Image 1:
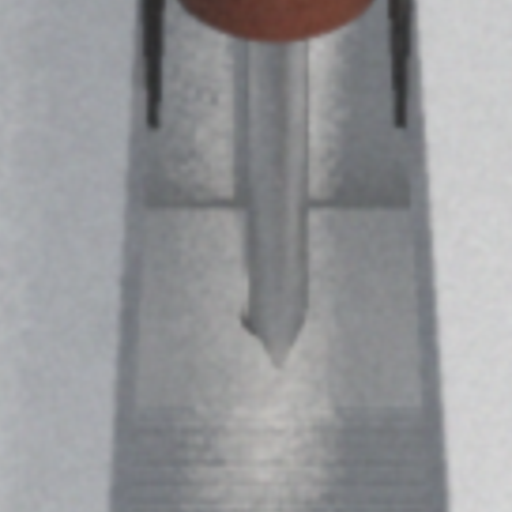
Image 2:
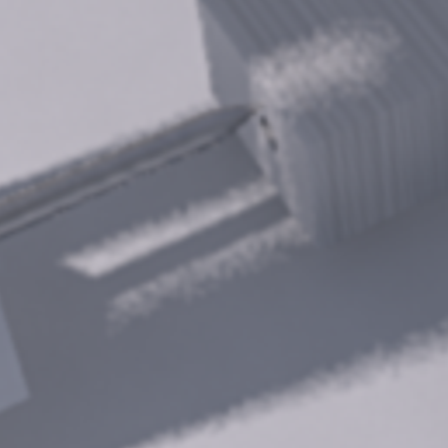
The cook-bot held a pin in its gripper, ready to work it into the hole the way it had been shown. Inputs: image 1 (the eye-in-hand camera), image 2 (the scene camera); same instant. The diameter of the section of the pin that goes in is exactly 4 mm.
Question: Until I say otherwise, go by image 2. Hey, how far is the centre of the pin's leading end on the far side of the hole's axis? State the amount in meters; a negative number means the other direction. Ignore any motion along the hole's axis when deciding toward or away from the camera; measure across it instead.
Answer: -0.0034
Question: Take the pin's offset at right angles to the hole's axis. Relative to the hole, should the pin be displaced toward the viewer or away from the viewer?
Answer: Away from the viewer
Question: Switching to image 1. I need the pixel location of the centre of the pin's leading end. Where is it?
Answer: [278, 367]
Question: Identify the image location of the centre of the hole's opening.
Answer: [271, 315]
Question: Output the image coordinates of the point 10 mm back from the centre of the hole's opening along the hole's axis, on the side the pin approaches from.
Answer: [271, 219]
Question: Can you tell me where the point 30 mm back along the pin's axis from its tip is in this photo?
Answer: [276, 56]
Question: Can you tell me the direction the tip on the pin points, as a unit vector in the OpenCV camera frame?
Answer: [0.03, 0.73, 0.68]
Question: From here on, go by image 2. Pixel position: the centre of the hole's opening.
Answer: [269, 134]
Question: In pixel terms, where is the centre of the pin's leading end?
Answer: [262, 104]
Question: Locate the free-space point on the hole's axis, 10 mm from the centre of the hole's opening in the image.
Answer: [191, 168]
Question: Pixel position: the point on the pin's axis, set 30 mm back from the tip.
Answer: [20, 210]
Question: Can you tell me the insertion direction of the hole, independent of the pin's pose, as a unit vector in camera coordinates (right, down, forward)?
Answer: [0.88, -0.38, 0.27]
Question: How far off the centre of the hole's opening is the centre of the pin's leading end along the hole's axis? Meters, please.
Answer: 0.0001 m
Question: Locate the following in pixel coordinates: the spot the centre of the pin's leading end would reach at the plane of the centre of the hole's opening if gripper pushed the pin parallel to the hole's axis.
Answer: [263, 104]
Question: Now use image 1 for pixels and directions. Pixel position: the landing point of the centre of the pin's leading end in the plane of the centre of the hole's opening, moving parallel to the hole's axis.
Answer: [278, 368]
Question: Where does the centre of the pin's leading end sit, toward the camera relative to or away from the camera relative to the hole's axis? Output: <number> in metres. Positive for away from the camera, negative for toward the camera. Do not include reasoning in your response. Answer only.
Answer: -0.0048
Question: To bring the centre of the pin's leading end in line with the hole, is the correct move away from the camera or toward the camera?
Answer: away
